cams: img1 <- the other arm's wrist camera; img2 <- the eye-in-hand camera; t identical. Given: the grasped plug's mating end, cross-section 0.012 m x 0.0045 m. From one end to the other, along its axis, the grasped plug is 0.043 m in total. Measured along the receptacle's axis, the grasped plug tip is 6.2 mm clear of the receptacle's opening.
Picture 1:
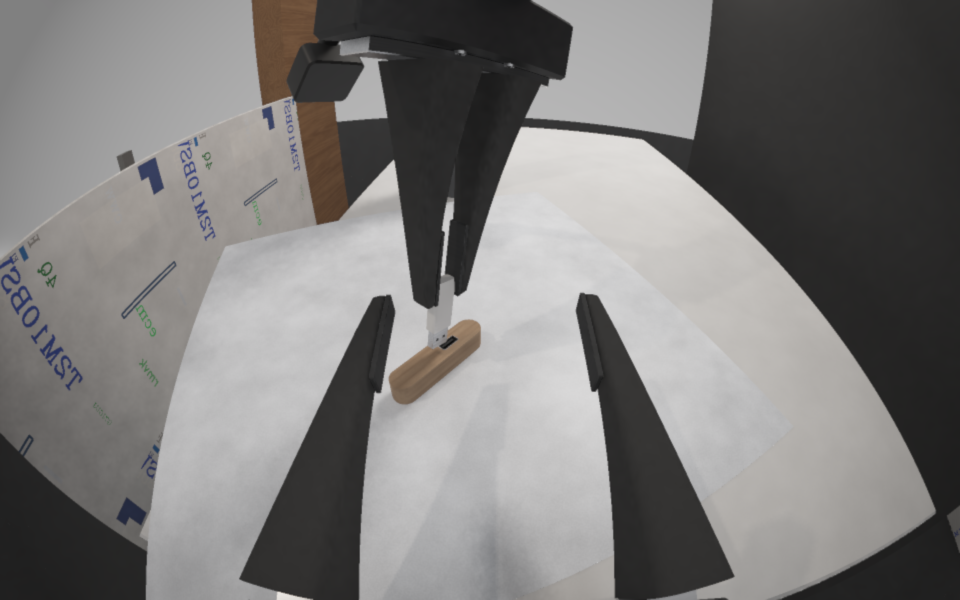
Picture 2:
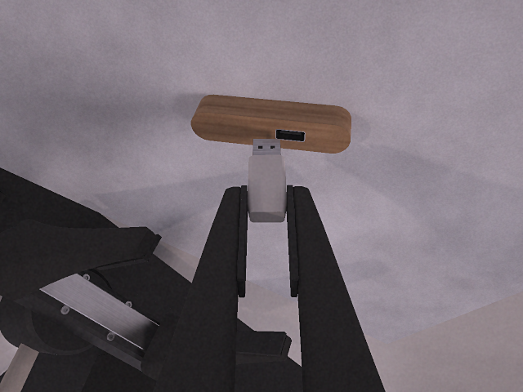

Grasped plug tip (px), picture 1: [437, 343]
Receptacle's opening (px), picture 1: [448, 342]
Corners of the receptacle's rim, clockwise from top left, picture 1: [438, 346], [452, 335], [458, 339], [444, 350]
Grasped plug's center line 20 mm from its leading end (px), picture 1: [439, 315]
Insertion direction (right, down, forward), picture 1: [-0.01, 0.79, 0.61]
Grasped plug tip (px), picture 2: [266, 142]
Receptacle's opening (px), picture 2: [290, 135]
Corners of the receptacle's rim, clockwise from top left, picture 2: [276, 129], [304, 132], [304, 141], [276, 138]
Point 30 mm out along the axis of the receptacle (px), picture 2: [280, 182]
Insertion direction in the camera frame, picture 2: [0.18, -0.72, 0.67]
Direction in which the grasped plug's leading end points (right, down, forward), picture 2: [0.00, -0.74, 0.67]
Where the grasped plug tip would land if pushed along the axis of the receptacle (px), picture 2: [268, 133]
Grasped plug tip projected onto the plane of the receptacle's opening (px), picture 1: [437, 351]
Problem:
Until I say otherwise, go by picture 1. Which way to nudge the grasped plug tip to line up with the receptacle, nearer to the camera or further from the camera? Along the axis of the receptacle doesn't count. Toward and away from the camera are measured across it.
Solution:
Further
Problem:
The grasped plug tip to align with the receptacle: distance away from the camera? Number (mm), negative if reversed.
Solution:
7
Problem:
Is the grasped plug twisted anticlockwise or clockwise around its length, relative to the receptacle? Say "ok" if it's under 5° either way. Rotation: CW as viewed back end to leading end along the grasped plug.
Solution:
ok
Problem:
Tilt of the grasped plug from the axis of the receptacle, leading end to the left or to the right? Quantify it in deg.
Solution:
8° left
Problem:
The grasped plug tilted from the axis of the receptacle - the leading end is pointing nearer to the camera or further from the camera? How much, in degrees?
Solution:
7° nearer
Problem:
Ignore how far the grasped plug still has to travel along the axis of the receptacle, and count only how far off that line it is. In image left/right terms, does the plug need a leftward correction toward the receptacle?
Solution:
No
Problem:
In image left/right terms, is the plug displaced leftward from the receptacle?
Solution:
Yes
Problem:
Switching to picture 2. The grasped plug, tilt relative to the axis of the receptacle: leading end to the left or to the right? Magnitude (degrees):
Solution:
10° left
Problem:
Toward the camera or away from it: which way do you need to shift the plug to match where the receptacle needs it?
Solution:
Toward
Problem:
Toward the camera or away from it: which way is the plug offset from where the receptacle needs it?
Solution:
Away
